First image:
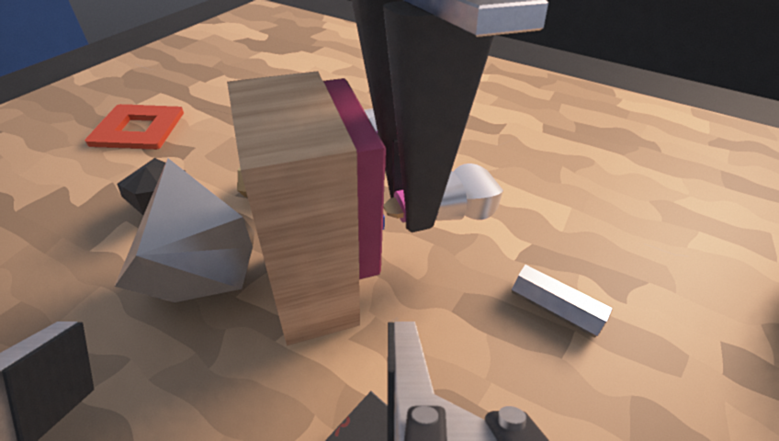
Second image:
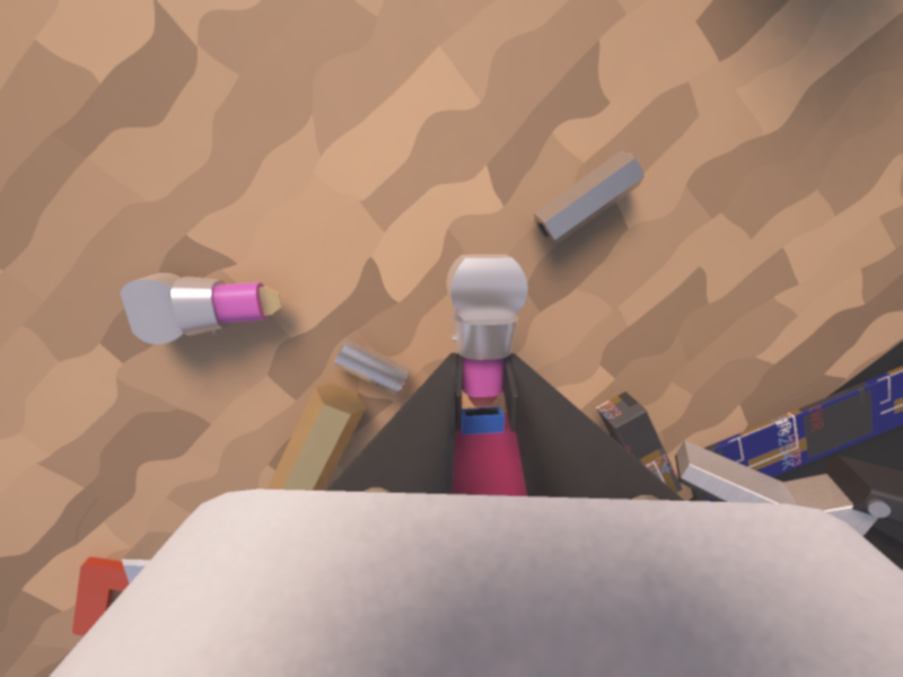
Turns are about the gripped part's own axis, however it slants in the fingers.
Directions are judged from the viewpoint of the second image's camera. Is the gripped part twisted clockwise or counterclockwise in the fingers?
counterclockwise

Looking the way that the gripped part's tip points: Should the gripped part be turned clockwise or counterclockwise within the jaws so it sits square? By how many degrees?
clockwise, 9°
